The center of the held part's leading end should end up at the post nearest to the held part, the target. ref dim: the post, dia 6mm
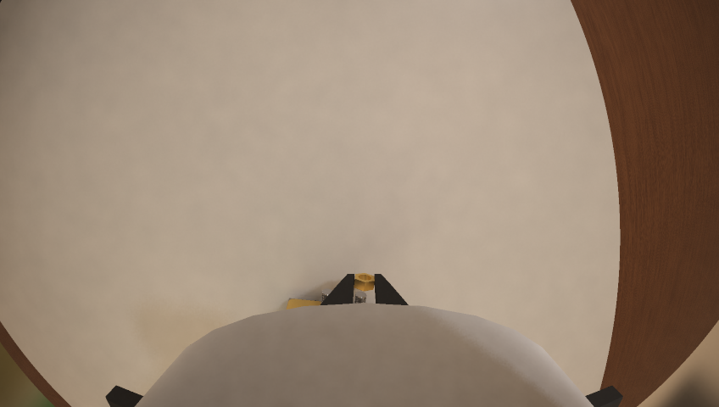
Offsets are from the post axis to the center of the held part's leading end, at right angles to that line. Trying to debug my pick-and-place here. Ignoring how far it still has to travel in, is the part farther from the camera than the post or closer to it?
Closer
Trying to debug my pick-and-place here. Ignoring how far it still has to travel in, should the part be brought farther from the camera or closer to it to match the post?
Farther
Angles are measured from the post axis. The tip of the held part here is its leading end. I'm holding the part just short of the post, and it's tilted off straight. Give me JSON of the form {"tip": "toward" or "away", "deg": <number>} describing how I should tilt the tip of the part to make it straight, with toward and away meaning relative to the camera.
{"tip": "away", "deg": 7}
